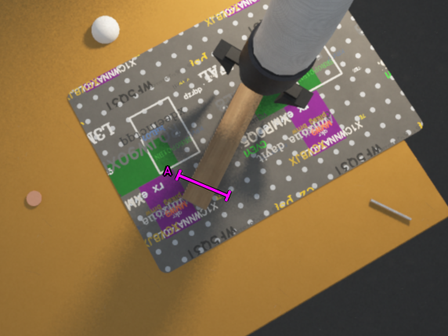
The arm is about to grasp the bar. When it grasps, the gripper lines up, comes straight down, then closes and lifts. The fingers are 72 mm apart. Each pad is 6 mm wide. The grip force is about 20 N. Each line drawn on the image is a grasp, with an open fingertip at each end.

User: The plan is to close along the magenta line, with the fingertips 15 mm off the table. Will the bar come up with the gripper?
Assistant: Yes
